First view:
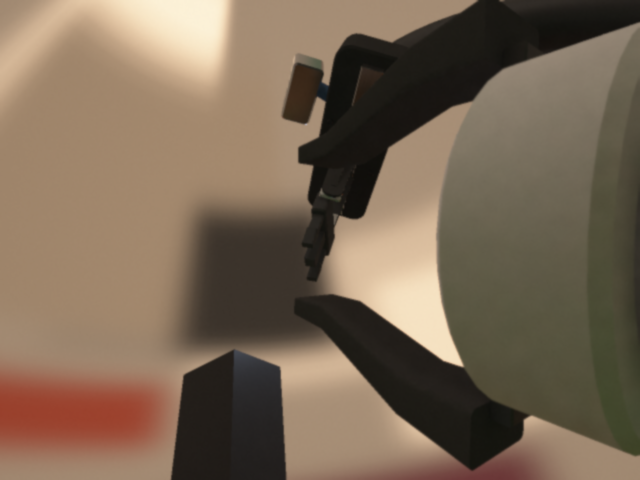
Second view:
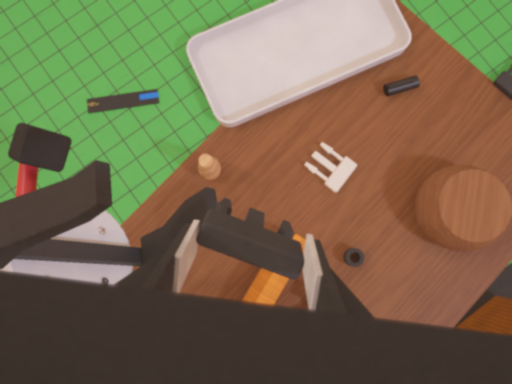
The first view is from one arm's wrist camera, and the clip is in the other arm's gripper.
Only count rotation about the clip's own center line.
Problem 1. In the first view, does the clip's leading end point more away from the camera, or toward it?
Toward

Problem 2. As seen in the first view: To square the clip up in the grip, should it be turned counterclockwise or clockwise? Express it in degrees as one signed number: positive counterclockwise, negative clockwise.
-14
